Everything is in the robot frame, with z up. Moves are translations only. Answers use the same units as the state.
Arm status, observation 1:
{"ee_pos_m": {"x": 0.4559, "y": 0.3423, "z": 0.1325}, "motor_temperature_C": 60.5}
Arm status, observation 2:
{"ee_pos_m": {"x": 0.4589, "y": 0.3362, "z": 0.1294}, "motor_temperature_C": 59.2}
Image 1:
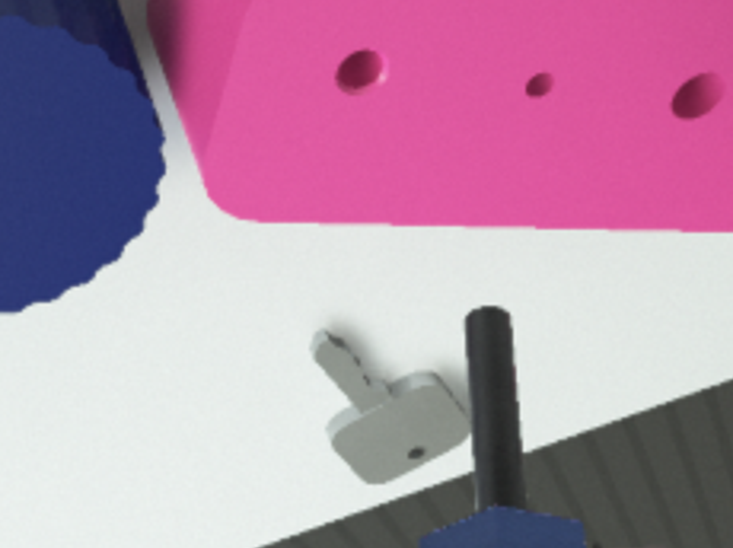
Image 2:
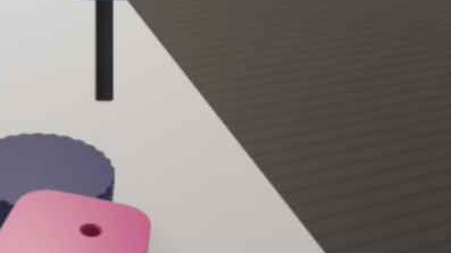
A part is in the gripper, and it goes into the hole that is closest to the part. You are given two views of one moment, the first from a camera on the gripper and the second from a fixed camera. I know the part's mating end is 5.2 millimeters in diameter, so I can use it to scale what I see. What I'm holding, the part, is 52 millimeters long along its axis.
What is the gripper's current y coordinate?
0.3362
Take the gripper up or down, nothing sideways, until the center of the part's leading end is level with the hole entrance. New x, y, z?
{"x": 0.4589, "y": 0.3362, "z": 0.0865}
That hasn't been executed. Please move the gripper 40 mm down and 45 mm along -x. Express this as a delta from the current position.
{"x": -0.0450, "y": 0.0000, "z": -0.0400}
